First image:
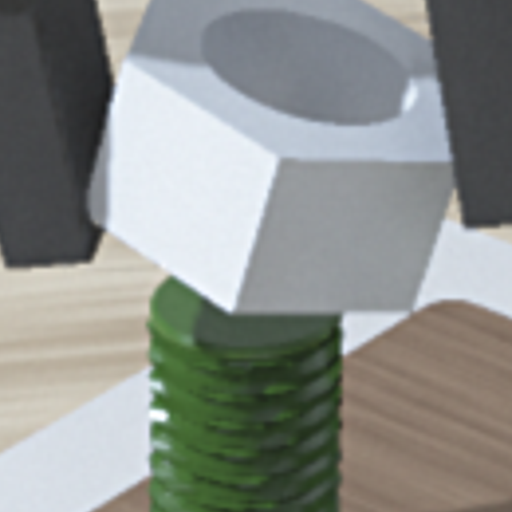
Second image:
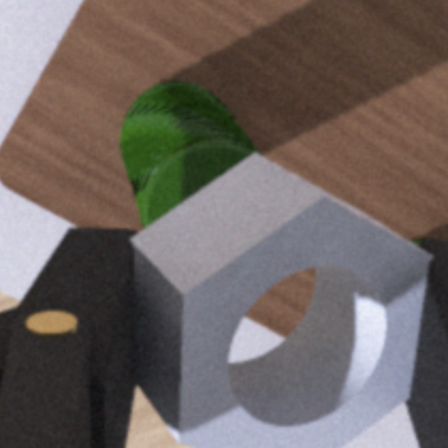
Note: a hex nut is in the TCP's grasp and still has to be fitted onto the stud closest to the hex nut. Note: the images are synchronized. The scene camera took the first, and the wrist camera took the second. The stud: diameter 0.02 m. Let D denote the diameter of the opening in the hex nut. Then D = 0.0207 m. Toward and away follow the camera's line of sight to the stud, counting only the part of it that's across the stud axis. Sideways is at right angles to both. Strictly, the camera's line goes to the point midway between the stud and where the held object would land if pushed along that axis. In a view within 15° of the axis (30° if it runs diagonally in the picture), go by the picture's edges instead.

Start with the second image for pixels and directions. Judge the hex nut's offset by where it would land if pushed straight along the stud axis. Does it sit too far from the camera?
Yes.

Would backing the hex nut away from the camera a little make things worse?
Yes

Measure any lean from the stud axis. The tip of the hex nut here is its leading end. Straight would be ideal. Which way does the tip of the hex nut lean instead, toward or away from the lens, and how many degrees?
Toward the lens, 7°

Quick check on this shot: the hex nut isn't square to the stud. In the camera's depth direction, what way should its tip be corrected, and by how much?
Away from the camera, 7°

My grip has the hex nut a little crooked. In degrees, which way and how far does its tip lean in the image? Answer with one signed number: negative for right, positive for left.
13°

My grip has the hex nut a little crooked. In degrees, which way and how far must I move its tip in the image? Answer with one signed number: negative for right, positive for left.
-13°

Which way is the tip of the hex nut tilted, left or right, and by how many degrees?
Left, 13 degrees
